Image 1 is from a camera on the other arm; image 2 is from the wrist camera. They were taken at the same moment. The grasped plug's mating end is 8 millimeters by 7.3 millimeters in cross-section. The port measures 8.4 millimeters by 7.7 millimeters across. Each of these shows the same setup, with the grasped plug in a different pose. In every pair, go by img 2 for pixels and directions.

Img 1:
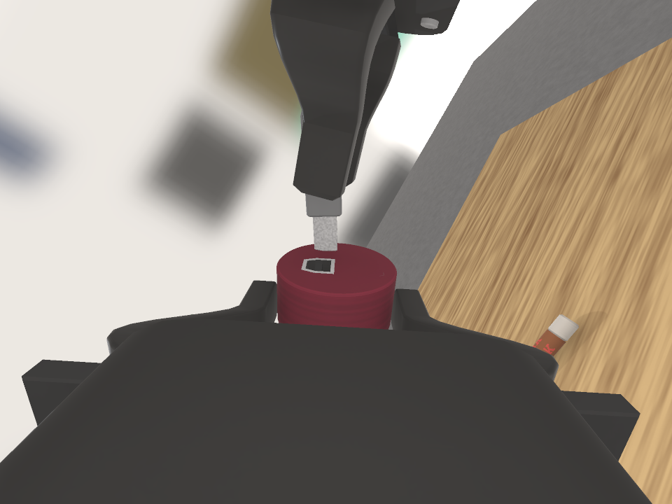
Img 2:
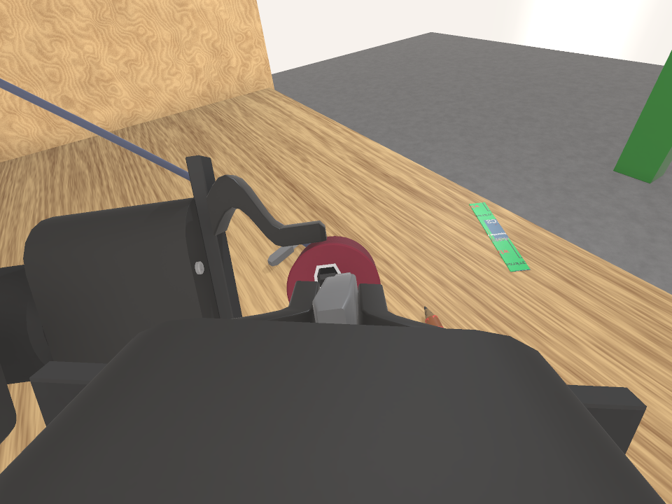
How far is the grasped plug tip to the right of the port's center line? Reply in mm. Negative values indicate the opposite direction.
7
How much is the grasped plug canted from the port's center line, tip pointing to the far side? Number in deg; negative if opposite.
3

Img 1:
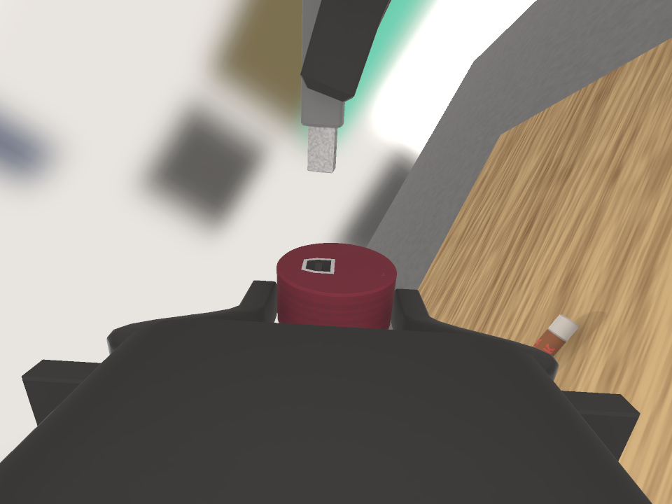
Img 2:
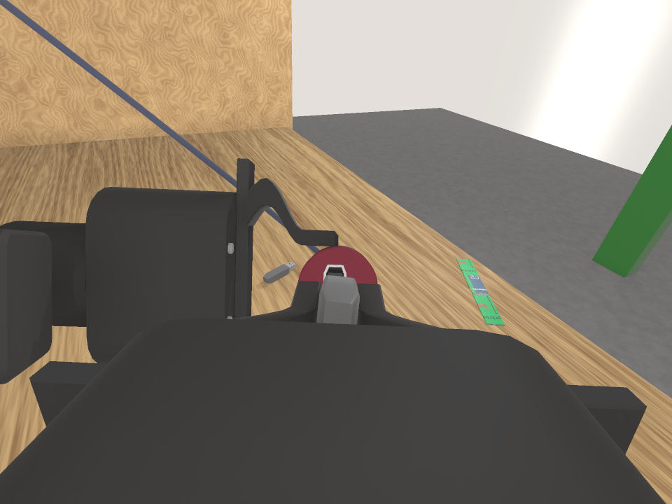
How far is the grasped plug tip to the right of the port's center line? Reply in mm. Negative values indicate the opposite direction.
2
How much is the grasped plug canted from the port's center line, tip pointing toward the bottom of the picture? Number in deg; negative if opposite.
0

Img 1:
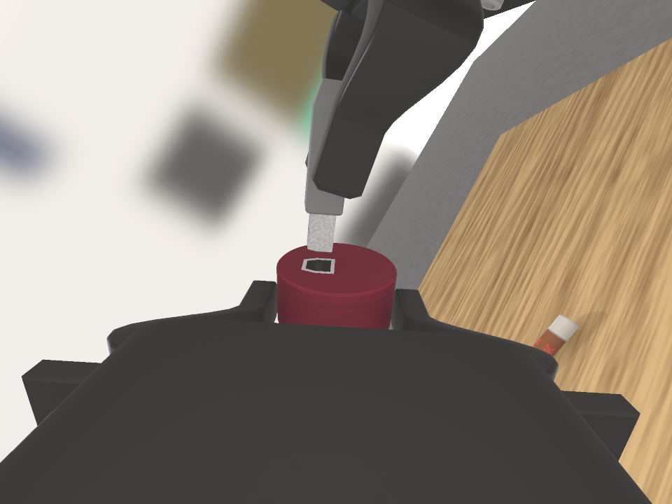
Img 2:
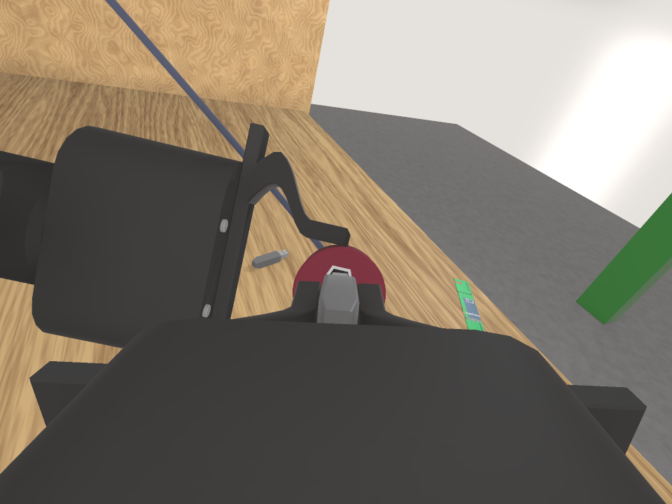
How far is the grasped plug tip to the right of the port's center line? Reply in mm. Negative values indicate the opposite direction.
0
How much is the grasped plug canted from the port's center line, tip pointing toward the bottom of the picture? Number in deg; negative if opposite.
-3

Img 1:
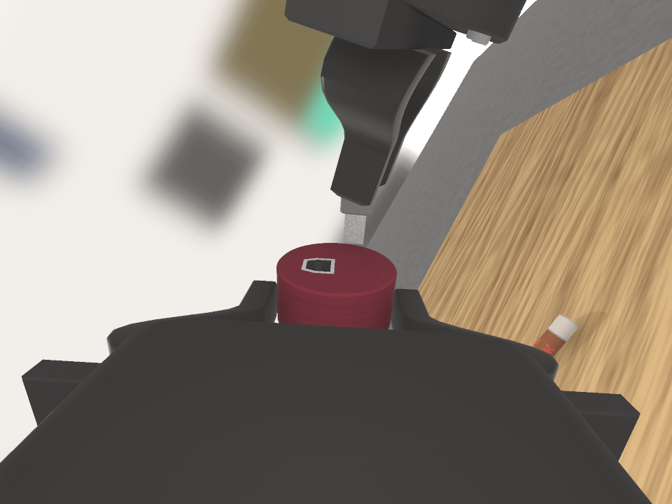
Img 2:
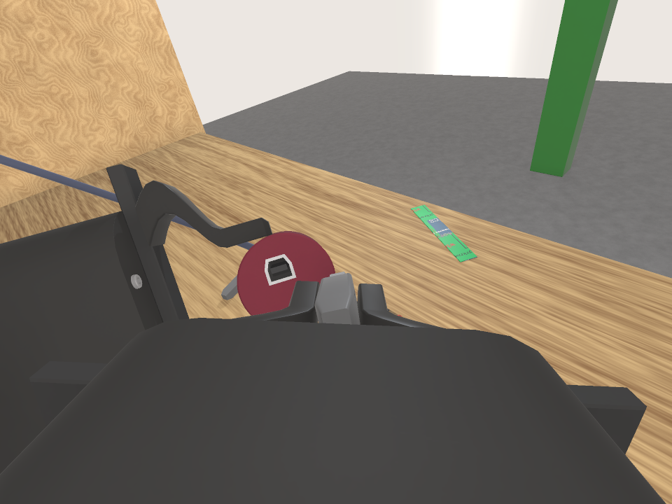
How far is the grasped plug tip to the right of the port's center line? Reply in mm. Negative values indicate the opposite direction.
23
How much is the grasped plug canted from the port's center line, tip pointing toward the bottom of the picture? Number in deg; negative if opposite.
-3
